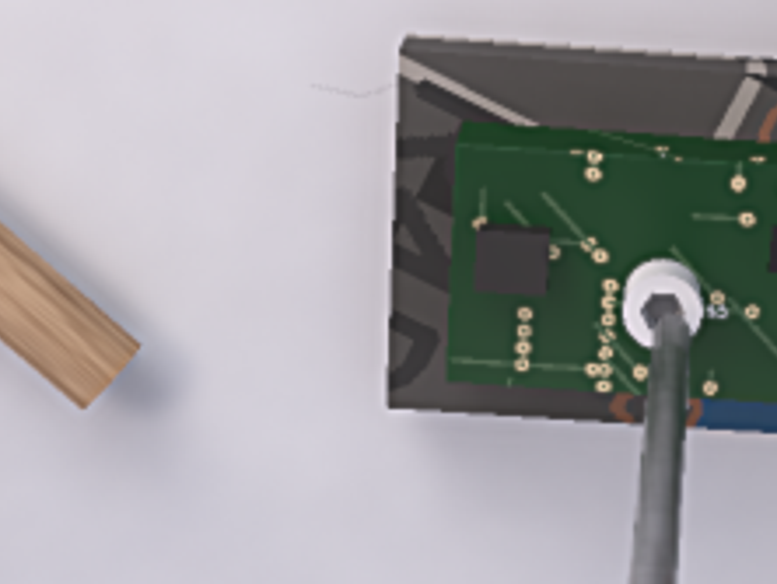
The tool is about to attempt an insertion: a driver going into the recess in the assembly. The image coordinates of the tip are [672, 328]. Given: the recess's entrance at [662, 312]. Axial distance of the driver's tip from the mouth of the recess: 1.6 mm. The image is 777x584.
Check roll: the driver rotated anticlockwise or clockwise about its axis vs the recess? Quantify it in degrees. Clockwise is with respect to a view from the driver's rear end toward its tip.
Anticlockwise, 2.1°

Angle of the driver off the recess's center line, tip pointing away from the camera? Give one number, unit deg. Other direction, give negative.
-0.1

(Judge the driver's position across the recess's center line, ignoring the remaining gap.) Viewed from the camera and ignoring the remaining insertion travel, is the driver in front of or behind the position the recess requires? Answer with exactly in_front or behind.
behind

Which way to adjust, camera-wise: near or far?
Near.

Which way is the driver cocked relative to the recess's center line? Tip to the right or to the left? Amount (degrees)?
Right, 1.4°

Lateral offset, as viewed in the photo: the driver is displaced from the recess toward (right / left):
Right

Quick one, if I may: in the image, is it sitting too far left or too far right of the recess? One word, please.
right
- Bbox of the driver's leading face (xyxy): [654, 312, 690, 344]
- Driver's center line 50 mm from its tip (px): [656, 532]
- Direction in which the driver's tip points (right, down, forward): [0.03, -0.32, 0.95]
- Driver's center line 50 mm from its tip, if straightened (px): [672, 530]
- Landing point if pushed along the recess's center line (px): [672, 323]
